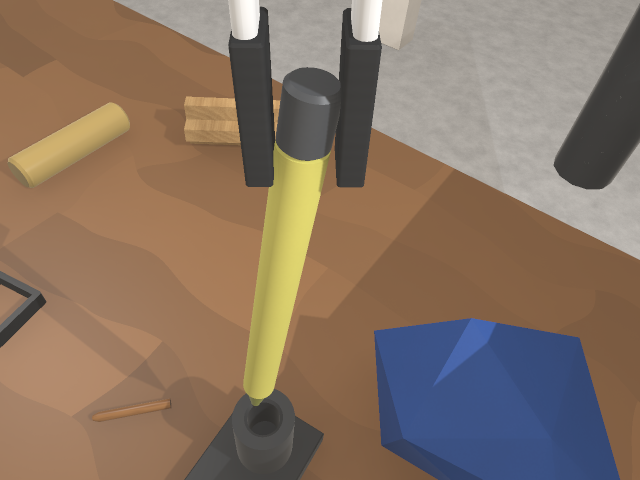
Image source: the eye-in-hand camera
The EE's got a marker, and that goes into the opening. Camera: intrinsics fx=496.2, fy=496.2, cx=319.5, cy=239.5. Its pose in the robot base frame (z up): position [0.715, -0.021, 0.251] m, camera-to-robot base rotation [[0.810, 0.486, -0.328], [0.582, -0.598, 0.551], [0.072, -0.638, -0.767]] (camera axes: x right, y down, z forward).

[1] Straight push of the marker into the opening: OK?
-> Not yet. Swing the marker's tail end 6 degrees left, pivoting on its lower end. Move the marker 3.3 mm right and 0.9 mm toward the camera. Then slide it straight in.
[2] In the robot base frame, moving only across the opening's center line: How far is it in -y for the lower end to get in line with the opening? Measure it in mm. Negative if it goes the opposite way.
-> -1.6
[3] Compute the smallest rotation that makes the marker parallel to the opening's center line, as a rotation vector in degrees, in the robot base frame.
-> [5, -4, 0]
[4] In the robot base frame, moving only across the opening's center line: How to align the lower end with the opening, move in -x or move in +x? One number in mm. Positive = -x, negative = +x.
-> -3.0
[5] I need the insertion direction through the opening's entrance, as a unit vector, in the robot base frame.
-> [0.00, 0.00, -1.00]
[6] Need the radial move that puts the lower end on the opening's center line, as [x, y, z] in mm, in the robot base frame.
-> [3.0, 1.6, 0.0]
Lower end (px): [254, 407]
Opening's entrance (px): [263, 417]
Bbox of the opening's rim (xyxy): [247, 401, 280, 434]
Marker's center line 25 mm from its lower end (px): [259, 379]
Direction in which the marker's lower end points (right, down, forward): [-0.17, 0.65, 0.74]
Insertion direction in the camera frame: [-0.07, 0.64, 0.77]
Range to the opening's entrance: 21.8 cm
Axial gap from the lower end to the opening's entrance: 9.7 mm
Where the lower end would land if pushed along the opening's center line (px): [255, 416]
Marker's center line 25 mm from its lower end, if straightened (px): [252, 380]
